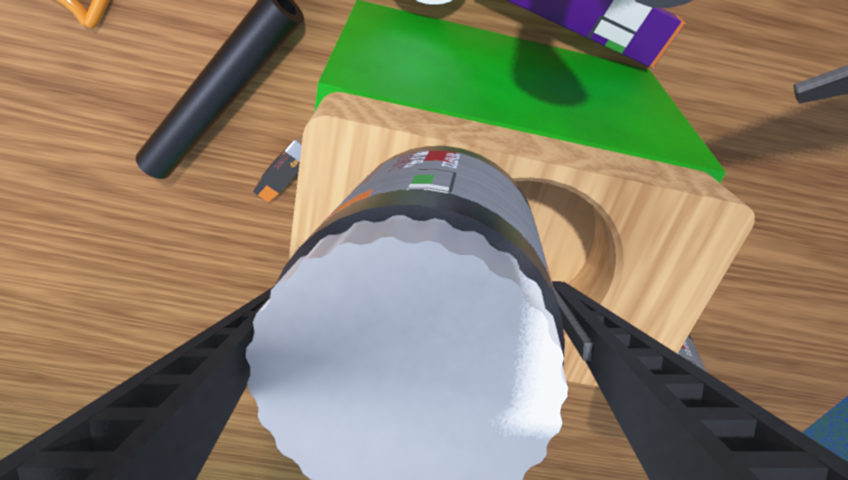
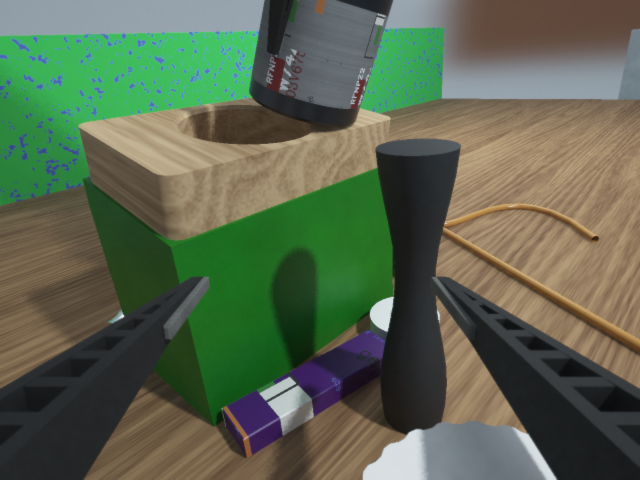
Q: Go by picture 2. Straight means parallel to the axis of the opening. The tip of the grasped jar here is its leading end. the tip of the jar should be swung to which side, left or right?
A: right
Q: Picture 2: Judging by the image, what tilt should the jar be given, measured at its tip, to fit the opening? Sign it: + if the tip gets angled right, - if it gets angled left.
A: 12°
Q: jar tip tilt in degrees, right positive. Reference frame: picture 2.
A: -12
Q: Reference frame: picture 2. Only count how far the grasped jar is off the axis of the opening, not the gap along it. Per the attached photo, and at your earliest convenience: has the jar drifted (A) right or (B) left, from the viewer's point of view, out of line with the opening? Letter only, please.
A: A
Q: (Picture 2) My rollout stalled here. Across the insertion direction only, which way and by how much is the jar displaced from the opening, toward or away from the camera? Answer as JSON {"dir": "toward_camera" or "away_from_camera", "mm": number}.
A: {"dir": "away_from_camera", "mm": 11.2}
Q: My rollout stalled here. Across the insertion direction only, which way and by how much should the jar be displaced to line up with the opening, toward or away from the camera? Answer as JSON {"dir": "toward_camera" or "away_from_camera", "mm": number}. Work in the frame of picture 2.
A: {"dir": "toward_camera", "mm": 11.2}
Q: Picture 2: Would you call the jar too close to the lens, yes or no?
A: No
